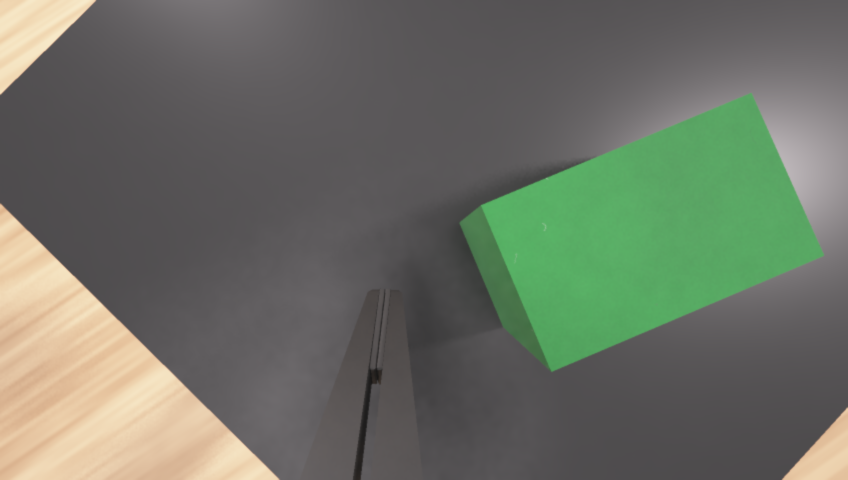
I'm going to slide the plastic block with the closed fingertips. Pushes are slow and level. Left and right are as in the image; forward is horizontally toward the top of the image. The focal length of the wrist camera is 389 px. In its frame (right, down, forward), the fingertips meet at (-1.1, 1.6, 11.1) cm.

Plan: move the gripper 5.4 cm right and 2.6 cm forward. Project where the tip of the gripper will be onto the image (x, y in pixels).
(575, 207)

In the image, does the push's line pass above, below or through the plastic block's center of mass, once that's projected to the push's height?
Above it

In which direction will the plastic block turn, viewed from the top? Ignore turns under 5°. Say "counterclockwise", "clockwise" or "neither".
clockwise

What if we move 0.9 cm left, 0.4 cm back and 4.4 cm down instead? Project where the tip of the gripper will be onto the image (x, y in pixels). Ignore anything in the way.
(374, 293)

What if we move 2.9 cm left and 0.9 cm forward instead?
(285, 265)
